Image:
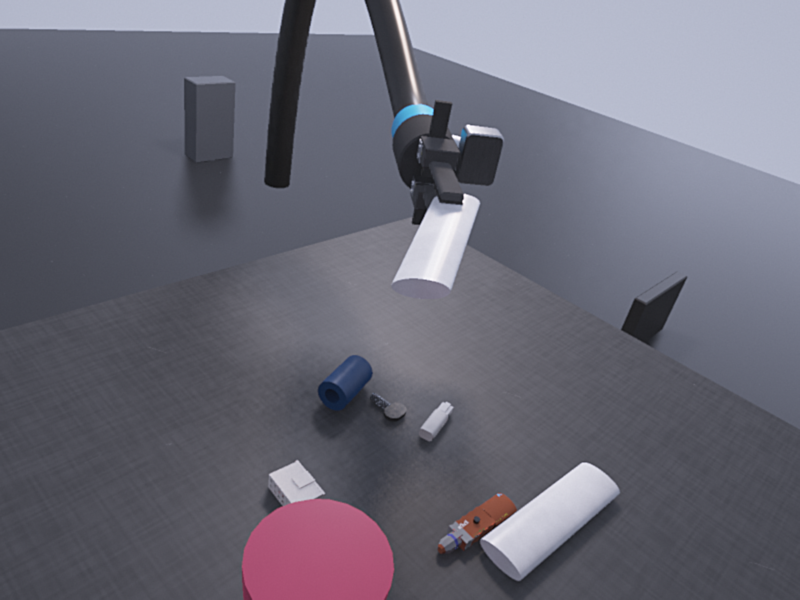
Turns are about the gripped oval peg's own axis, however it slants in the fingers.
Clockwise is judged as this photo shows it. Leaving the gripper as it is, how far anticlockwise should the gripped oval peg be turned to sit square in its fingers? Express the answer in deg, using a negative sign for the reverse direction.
-12
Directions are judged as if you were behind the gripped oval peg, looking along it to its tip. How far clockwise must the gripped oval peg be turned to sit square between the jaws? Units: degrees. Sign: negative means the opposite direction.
-12
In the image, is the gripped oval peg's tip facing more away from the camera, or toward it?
Toward
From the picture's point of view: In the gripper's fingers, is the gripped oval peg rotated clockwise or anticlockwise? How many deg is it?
Anticlockwise, 12°
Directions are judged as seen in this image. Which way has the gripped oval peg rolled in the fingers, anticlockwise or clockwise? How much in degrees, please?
Anticlockwise, 12°
